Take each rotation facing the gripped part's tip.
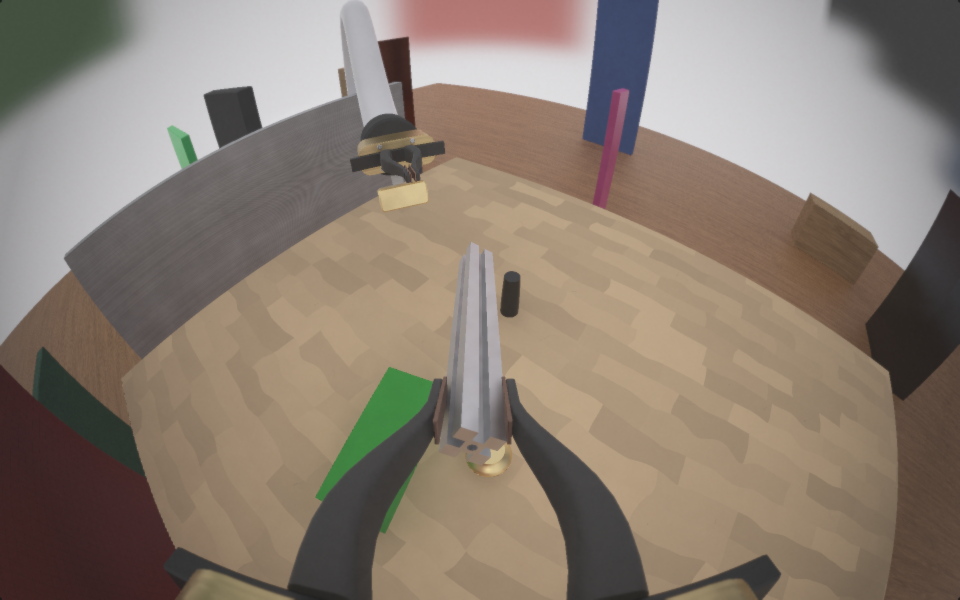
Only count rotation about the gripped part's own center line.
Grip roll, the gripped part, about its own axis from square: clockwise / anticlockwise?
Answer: Anticlockwise
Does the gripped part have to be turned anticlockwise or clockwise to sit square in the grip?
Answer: Clockwise
